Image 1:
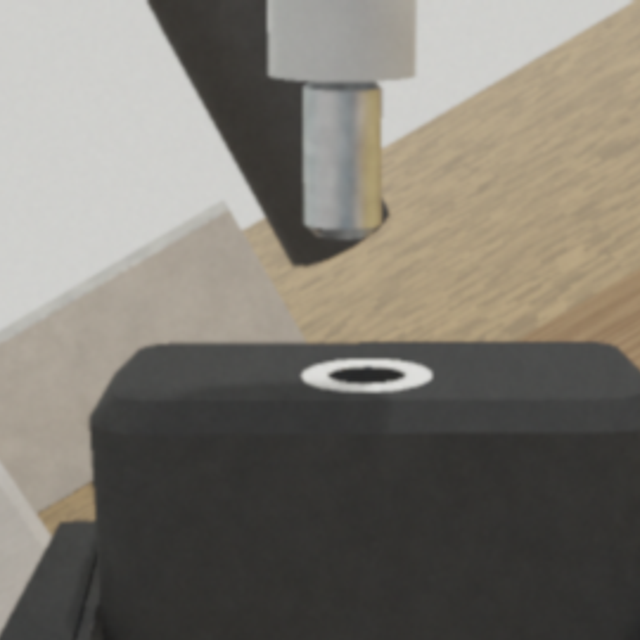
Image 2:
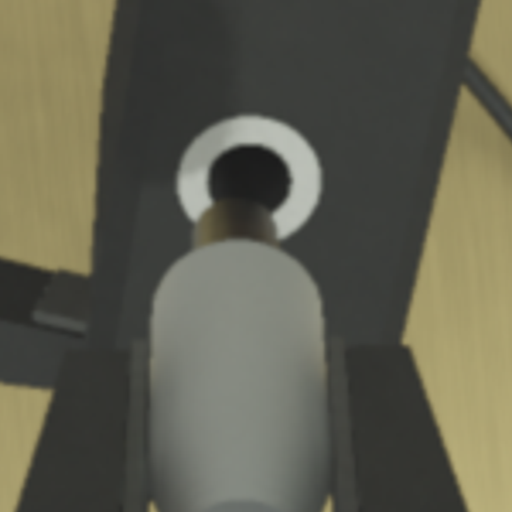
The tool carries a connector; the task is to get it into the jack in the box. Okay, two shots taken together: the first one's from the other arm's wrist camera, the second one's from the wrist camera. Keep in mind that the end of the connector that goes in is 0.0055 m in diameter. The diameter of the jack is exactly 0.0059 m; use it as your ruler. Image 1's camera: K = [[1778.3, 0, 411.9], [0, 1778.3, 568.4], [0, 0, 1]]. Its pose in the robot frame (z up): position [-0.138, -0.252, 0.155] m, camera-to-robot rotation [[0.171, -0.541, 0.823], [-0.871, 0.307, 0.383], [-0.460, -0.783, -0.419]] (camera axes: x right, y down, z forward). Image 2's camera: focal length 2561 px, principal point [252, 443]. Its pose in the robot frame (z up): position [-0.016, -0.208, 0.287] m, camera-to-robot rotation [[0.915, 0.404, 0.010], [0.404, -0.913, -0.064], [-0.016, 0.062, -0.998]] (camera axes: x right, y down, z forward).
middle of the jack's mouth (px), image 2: [249, 182]
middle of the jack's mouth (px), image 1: [367, 375]
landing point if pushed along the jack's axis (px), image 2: [232, 157]
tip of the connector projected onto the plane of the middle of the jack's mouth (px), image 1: [344, 380]
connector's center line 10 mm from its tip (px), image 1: [342, 90]
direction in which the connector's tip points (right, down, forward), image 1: [-0.01, 0.94, 0.35]
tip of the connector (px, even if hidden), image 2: [235, 230]
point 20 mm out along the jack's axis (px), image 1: [364, 98]
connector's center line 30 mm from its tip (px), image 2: [240, 489]
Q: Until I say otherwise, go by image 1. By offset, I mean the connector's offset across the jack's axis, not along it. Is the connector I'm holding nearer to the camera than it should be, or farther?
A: It's nearer than it should be.
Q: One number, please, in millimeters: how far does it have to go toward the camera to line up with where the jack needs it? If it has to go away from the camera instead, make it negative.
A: -1.4 mm
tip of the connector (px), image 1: [342, 234]
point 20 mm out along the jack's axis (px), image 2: [256, 326]
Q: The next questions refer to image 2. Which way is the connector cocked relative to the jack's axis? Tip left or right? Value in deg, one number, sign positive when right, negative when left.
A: 1
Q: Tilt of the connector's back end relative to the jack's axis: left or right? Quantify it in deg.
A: left, 1 degree
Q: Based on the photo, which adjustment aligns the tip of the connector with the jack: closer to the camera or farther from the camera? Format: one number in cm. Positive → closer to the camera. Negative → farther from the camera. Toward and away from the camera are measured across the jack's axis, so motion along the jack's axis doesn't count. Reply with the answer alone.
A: -0.19
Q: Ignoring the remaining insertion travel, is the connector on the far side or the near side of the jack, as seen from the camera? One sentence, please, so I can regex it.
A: It is on the near side.
